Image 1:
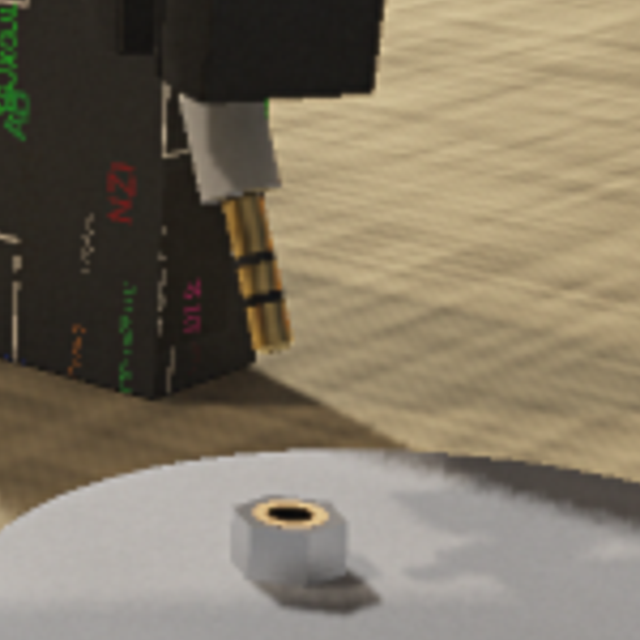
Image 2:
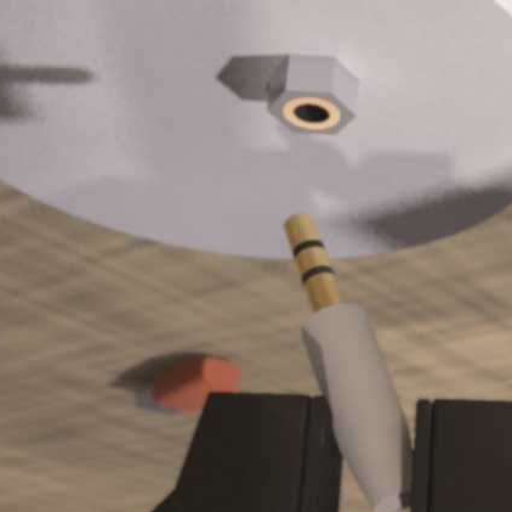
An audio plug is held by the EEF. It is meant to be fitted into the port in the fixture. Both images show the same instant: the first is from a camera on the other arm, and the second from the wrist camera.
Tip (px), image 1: (275, 352)
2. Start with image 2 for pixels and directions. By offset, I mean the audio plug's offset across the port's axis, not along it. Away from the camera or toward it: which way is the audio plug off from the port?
toward
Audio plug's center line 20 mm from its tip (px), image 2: (351, 371)
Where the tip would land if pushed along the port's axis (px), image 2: (309, 102)
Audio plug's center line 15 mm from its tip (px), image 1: (239, 183)
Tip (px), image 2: (297, 219)
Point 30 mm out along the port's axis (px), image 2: (287, 355)
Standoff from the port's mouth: 15 mm
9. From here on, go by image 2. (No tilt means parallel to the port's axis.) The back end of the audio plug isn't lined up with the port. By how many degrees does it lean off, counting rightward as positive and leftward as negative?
+20°
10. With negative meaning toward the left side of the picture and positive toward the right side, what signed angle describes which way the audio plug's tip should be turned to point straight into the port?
+20°
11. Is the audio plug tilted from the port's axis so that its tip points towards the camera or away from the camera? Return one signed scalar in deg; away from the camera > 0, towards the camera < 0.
12
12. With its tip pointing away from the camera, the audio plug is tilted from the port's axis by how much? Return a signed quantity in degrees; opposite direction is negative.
12
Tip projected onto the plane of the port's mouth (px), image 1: (266, 516)
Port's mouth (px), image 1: (290, 514)
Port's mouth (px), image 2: (311, 113)
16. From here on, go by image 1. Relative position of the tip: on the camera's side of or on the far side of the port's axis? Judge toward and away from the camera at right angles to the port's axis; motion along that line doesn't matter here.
Camera's side
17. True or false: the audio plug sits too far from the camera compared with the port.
False
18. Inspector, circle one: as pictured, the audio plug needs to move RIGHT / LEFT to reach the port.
Right
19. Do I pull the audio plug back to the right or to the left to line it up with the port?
right
